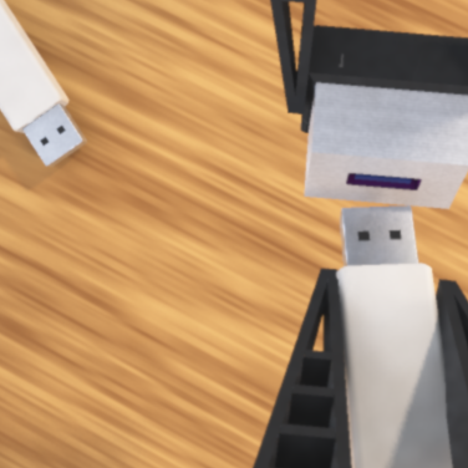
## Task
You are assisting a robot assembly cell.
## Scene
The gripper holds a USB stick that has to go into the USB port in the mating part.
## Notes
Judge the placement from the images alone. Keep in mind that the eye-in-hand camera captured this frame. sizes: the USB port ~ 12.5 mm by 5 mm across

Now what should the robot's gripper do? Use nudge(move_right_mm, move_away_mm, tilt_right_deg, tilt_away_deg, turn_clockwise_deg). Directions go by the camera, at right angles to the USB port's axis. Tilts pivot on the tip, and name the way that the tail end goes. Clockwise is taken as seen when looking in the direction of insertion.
nudge(1.2, -2.5, -8, 7, 1)
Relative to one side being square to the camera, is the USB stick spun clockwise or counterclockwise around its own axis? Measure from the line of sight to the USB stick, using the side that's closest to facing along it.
Clockwise
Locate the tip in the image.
(374, 212)
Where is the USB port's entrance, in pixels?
(383, 181)
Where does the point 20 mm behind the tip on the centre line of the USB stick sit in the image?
(387, 319)
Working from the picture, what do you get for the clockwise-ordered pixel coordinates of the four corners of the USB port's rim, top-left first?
(348, 172), (422, 178), (417, 190), (345, 184)
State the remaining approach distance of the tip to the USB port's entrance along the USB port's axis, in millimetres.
4.7 mm
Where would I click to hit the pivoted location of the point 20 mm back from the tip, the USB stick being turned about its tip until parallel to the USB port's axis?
(370, 325)
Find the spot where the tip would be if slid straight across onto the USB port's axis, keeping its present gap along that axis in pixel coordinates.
(382, 207)
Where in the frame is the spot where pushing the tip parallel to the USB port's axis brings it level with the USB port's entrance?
(375, 187)
